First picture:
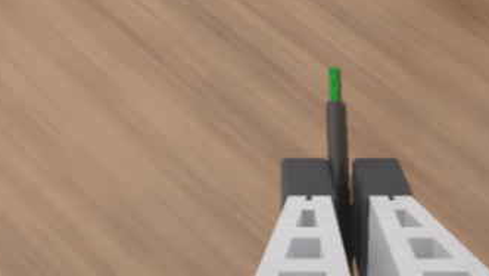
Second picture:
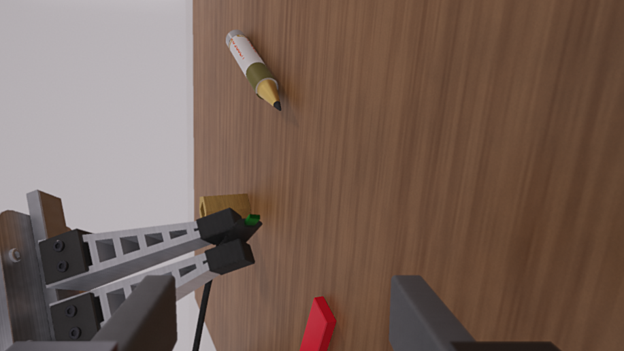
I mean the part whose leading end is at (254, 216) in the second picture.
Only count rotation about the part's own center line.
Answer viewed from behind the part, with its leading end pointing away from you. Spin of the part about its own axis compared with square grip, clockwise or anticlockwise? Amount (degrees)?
Anticlockwise, 16 degrees
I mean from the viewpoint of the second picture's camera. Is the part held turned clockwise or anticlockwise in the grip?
Clockwise
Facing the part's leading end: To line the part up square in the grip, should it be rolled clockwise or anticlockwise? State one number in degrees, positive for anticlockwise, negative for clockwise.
16
